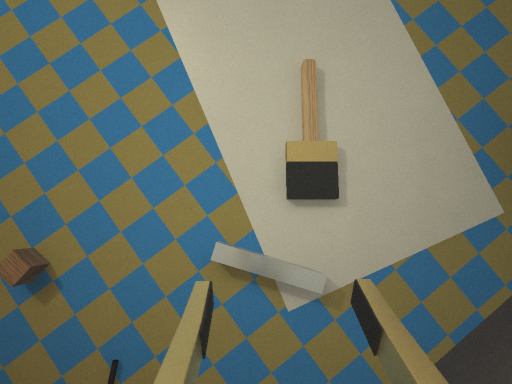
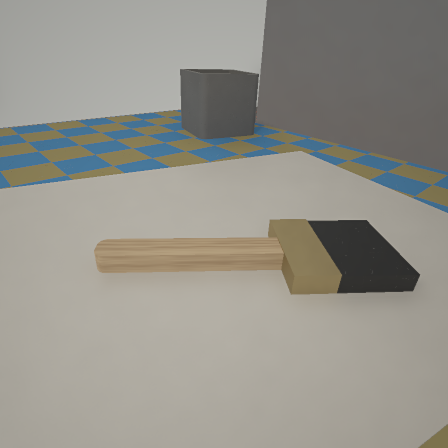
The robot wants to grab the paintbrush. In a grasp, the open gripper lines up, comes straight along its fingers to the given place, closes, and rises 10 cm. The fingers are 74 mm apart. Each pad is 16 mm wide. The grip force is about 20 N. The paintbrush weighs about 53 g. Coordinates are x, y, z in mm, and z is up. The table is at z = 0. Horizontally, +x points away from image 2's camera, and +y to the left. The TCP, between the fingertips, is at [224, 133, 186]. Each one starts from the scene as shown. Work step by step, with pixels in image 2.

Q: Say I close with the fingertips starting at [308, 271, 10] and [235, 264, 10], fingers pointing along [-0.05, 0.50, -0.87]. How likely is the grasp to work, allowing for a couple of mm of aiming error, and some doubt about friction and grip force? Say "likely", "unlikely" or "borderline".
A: Open fingertips: [279, 217] and [314, 285]
Their height above the table: 10 mm
Way in: clear.
The fingers overlap it by 8 mm from their tips.
Width at the pads: 61 mm
Once gripped, the pads press on it head-on.
Weight: about 53 g
Center of mass: [285, 252]
The pads can hold that.
Answer: likely

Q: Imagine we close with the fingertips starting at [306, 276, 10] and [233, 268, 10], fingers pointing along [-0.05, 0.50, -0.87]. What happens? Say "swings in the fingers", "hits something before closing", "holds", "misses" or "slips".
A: Open fingertips: [272, 219] and [306, 288]
Their height above the table: 10 mm
Way in: clear.
The fingers overlap it by 8 mm from their tips.
Width at the pads: 61 mm
Once gripped, the pads press on it head-on.
Weight: about 53 g
Center of mass: [285, 252]
The pads can hold that.
Answer: holds

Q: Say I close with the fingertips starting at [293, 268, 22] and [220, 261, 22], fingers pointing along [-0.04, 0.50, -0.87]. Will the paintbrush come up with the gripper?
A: Open fingertips: [289, 213] and [332, 288]
Their height above the table: 22 mm
Way in: clear.
Between the pads: nothing. They close 5 mm short of it.
Answer: No.
